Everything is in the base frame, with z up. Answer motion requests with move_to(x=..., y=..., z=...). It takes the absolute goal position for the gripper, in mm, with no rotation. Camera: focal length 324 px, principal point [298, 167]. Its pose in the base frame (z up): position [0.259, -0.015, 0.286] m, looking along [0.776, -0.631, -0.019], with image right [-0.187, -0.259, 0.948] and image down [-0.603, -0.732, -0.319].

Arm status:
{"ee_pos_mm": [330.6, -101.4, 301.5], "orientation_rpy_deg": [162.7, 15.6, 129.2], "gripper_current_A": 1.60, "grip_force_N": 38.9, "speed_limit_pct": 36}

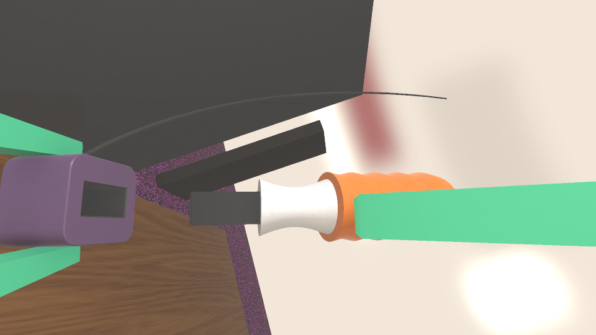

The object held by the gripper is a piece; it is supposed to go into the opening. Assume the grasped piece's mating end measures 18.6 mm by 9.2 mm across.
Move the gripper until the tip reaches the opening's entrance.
move_to(x=339.2, y=-94.5, z=275.1)
